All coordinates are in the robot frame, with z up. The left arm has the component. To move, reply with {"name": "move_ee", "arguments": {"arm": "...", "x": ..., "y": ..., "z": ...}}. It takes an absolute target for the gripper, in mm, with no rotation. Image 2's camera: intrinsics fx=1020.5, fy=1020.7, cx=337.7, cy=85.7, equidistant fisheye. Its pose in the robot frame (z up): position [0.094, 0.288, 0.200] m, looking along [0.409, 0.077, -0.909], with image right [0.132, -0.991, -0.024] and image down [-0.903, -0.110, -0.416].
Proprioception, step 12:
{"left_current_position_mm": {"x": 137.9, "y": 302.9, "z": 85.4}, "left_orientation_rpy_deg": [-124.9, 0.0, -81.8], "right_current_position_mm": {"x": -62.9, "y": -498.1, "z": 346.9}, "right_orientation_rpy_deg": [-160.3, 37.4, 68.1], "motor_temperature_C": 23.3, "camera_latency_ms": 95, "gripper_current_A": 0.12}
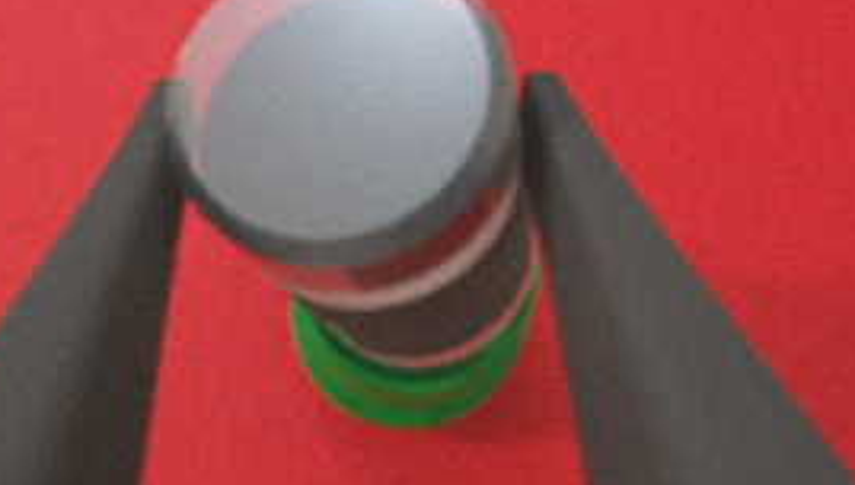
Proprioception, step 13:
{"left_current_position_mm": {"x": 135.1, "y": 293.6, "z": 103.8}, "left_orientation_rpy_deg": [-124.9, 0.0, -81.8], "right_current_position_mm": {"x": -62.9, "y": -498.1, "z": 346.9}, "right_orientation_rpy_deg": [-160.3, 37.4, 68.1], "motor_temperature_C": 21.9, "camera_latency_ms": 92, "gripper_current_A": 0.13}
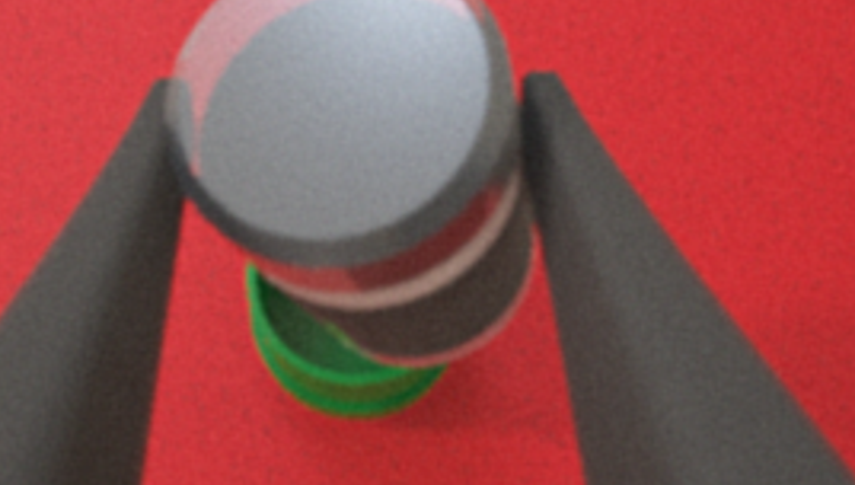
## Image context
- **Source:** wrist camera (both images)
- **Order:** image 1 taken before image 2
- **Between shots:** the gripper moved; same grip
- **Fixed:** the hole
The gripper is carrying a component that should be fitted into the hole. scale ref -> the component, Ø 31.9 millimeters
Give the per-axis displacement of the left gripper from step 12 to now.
{"x": -2.8, "y": -9.3, "z": 18.4}
